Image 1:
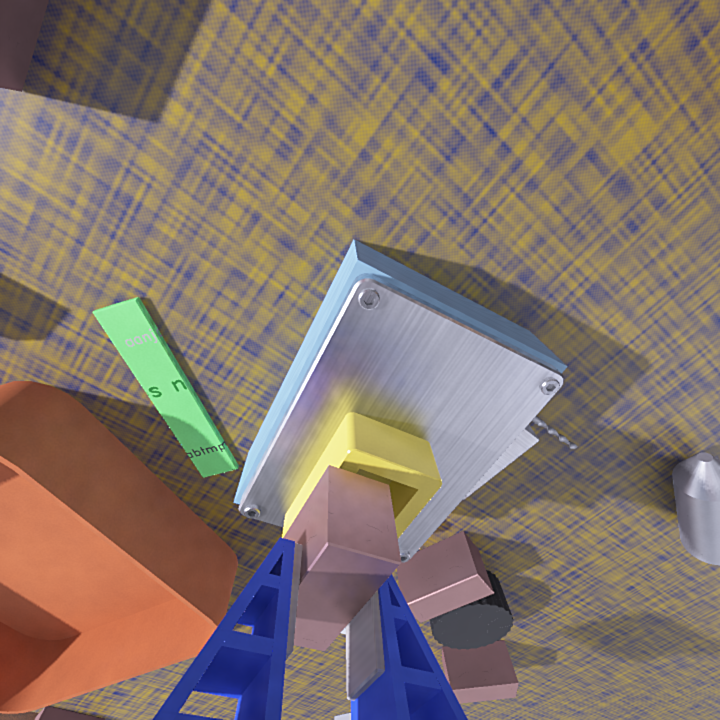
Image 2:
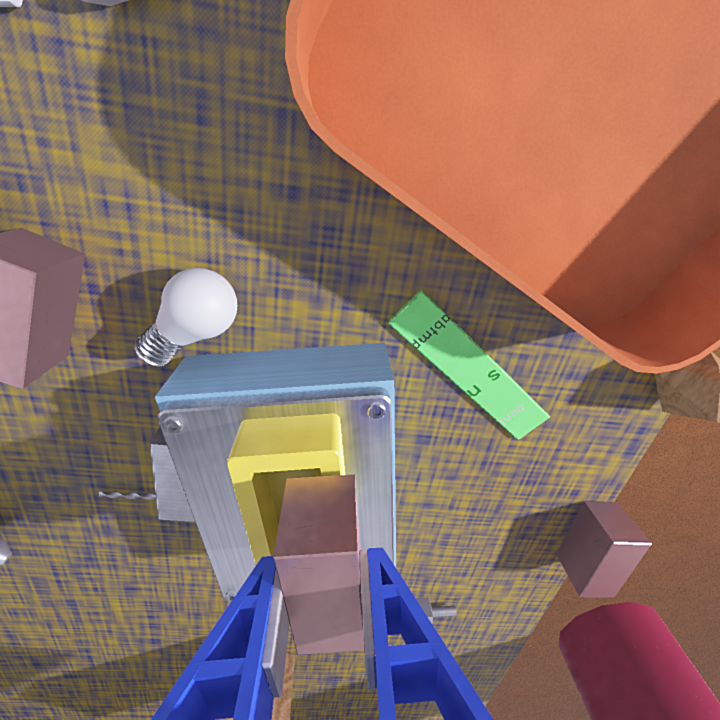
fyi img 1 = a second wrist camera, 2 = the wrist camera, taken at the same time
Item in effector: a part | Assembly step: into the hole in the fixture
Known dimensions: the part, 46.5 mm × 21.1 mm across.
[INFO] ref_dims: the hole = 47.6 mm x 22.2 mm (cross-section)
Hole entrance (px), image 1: [356, 524]
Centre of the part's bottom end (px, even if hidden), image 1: [327, 520]
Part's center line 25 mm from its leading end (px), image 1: [326, 595]
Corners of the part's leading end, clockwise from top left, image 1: [329, 464], [386, 484], [326, 566], [274, 553]
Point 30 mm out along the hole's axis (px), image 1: [360, 615]
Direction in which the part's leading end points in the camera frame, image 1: [-0.06, -0.48, 0.88]
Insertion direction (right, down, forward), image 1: [-0.05, -0.47, 0.88]
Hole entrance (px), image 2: [295, 521]
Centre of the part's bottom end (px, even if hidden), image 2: [327, 525]
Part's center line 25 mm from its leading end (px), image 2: [324, 601]
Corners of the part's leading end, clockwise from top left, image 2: [288, 478], [353, 474], [360, 566], [305, 569]
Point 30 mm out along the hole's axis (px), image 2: [284, 613]
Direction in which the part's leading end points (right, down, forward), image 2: [-0.04, -0.47, 0.88]
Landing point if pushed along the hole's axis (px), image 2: [327, 520]
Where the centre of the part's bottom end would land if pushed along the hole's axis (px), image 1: [327, 514]
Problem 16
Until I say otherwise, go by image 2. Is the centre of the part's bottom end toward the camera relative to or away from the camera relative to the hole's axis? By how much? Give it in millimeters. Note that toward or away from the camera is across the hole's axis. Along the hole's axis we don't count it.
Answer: Toward, 1.3 mm
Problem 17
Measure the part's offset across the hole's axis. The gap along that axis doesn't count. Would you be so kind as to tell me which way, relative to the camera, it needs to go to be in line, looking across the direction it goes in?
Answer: Away from the camera
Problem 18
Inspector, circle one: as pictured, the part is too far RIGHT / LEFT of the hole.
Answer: Right
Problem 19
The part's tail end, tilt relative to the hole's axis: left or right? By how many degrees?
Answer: Left, 1°
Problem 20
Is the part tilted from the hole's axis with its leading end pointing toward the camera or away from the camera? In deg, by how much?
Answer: 0°
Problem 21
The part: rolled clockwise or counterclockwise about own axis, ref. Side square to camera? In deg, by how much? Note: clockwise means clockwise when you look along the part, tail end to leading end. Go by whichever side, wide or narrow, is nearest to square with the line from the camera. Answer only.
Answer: Counterclockwise, 7°
